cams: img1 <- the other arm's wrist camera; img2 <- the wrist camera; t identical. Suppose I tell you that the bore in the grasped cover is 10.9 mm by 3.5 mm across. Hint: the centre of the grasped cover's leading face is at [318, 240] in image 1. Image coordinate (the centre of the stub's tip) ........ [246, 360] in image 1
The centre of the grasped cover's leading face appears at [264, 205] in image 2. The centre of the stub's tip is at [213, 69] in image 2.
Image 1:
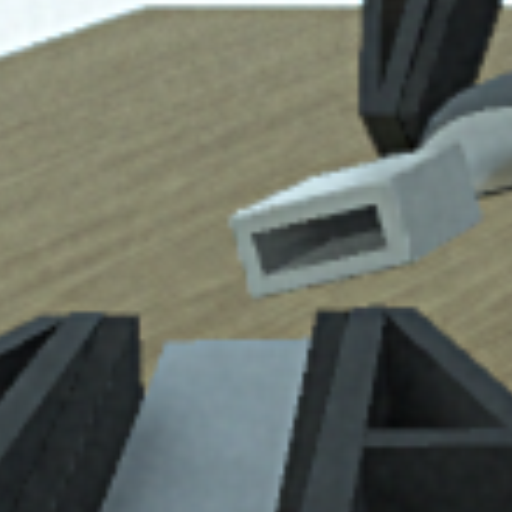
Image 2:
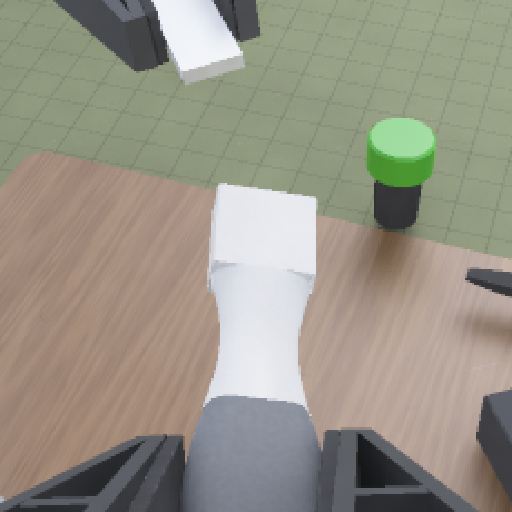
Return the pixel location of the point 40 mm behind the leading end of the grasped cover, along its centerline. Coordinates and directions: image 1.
[503, 143]

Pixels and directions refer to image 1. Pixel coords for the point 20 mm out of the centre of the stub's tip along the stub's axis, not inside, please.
[271, 271]

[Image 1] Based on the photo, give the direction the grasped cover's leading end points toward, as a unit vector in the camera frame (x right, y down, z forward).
[-0.35, 0.17, -0.92]

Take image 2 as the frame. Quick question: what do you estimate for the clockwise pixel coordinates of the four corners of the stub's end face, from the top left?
[182, 71], [242, 53], [244, 67], [185, 85]

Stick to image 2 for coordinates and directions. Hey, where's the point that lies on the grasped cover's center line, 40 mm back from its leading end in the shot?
[255, 438]

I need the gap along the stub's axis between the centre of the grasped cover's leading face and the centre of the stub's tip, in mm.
31.7 mm

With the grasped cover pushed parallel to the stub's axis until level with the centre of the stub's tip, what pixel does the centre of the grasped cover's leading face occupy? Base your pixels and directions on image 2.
[199, 79]

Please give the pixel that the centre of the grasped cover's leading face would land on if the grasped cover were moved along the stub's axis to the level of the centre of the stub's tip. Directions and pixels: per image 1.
[289, 374]

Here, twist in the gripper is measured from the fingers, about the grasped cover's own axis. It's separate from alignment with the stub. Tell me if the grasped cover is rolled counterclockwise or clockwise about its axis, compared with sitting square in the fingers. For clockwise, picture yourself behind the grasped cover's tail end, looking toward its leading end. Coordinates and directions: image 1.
clockwise

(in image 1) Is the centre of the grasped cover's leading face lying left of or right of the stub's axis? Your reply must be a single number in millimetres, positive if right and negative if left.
+2.8

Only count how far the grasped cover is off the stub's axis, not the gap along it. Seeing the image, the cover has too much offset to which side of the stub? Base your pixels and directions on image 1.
The right

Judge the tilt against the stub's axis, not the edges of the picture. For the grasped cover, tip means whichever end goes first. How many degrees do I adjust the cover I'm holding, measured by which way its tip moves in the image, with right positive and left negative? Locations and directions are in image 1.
21.0°

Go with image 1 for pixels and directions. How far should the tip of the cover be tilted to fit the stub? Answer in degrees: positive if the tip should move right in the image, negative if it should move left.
+21.0°

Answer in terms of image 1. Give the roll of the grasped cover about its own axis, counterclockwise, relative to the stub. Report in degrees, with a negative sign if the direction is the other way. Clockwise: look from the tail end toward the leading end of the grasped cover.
-16.3

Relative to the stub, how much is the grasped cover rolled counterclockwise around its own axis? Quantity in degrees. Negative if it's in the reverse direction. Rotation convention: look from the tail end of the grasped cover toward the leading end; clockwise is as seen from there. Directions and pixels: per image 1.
-16.3

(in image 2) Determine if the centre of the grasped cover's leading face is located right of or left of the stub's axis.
left

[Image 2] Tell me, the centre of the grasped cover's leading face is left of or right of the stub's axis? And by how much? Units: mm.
left, 2.8 mm
